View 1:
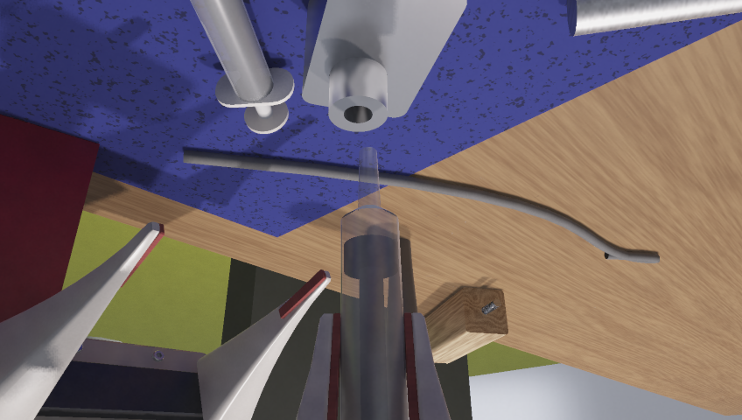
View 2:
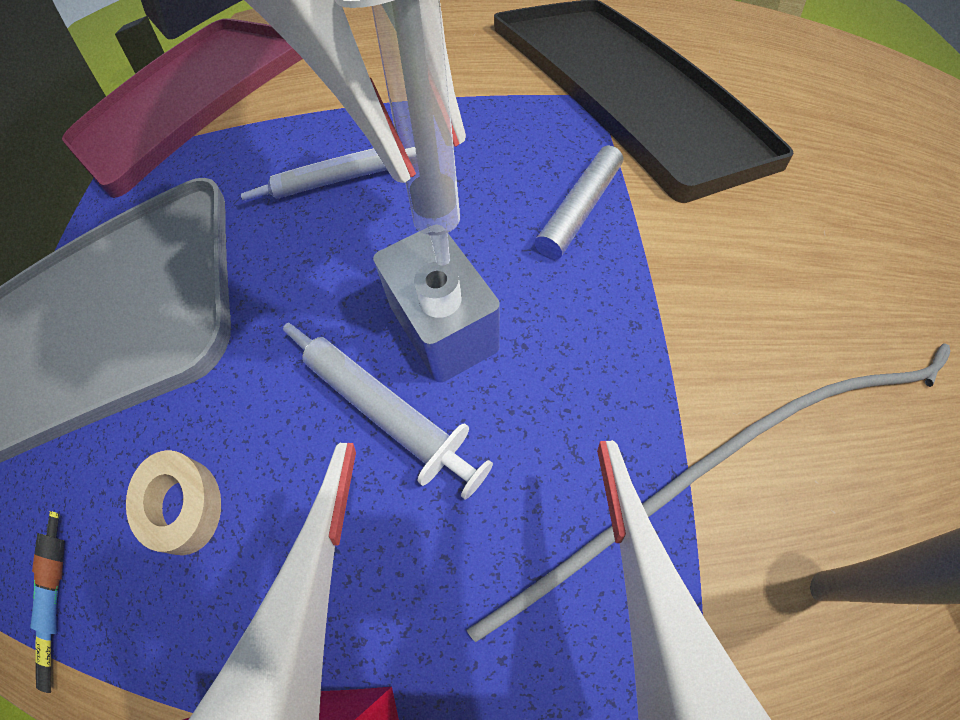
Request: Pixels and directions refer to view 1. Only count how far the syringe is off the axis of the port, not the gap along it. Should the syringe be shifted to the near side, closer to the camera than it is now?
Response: Yes
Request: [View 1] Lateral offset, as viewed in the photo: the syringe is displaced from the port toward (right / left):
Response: Right
